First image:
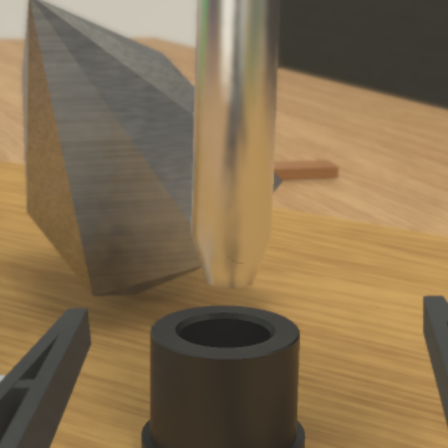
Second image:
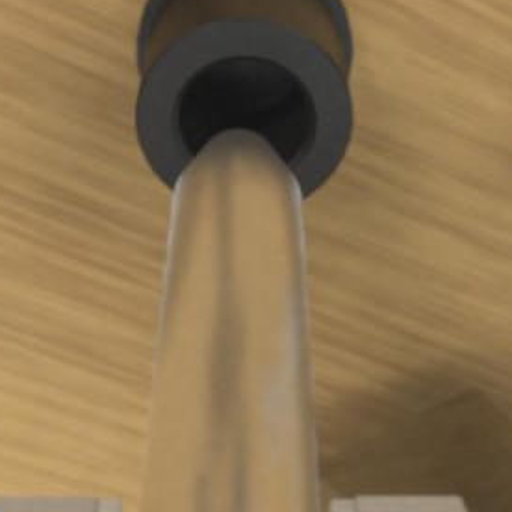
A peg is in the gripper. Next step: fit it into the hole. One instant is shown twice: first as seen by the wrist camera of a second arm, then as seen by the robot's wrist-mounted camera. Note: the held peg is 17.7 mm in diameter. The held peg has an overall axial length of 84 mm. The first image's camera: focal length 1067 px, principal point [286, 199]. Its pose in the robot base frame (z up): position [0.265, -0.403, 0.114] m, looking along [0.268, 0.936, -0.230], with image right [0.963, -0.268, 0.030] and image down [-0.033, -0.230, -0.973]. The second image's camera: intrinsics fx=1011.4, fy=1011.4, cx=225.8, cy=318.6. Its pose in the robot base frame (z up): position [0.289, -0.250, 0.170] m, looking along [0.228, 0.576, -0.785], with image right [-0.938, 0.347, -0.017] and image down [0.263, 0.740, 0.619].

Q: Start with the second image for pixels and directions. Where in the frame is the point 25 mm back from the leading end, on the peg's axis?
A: [235, 268]
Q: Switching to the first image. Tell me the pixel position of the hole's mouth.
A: [225, 329]
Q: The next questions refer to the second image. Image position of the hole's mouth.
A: [243, 124]
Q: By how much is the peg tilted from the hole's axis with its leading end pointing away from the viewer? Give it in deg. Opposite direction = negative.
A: -3
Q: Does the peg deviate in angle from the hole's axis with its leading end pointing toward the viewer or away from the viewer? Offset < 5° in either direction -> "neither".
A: neither
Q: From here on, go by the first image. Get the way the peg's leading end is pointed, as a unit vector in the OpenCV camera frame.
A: [-0.04, 0.98, 0.18]
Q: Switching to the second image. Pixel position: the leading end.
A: [238, 161]
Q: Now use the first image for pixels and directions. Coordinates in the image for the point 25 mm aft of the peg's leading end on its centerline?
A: [233, 170]
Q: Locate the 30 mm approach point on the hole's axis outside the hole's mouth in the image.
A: [227, 199]
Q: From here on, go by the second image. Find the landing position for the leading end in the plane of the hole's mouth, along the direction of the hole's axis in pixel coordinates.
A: [238, 125]
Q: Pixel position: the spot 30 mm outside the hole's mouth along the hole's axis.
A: [243, 232]
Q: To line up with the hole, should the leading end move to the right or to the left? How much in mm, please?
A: 0.8 mm right
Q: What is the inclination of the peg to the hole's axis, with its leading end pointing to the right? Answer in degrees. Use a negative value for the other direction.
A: 0
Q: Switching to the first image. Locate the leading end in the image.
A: [229, 281]
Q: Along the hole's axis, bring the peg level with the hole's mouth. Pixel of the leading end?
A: [228, 329]
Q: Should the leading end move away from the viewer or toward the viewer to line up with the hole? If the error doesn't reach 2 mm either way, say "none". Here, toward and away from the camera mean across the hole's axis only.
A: none
